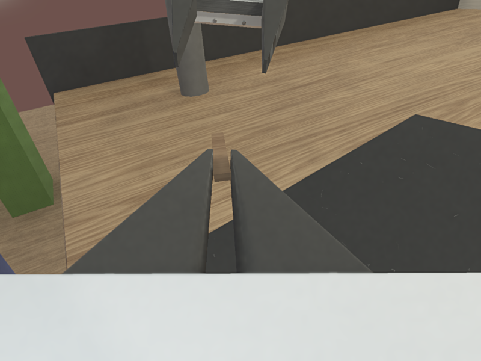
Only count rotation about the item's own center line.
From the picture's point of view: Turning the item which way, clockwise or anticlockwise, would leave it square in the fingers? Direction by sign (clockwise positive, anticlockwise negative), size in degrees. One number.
9

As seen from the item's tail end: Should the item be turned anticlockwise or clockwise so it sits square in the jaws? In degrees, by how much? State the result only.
Clockwise, 9 degrees
